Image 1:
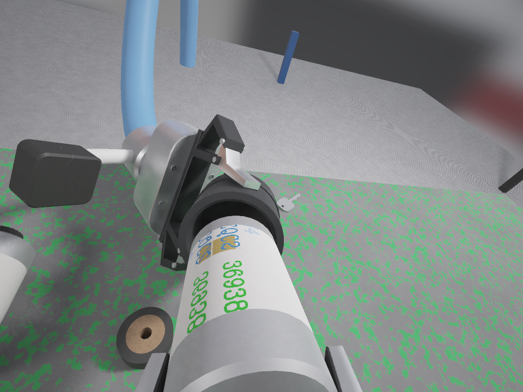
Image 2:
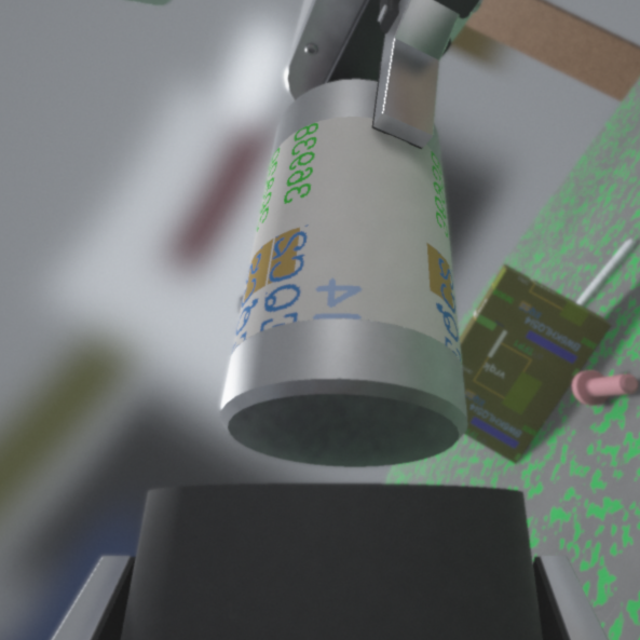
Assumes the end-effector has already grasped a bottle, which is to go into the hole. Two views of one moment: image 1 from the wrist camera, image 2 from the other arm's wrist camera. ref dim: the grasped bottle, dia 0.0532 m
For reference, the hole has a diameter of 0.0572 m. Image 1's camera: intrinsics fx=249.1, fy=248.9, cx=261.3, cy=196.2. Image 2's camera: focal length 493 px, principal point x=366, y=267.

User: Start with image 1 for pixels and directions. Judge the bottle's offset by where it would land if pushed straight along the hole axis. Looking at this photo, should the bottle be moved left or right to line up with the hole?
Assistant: It should be moved left.
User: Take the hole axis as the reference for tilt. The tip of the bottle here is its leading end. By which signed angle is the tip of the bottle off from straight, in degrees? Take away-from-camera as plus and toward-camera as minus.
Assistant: -3°
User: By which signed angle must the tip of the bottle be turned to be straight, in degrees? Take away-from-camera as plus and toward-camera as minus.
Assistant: +3°
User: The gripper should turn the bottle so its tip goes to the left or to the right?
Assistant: So the tip goes to the right.
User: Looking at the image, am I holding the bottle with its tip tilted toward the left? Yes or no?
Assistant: Yes
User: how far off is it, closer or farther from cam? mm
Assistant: farther, 1 mm
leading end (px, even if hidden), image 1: x=234, y=252
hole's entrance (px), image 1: x=231, y=242
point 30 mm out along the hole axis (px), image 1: x=226, y=265
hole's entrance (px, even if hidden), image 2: x=339, y=494
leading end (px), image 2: x=343, y=437
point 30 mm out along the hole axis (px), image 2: x=342, y=349
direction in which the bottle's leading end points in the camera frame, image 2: [-0.02, 0.81, -0.59]
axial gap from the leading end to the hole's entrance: 11 mm
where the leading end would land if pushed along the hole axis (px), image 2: x=342, y=495
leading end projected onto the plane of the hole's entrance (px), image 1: x=235, y=244
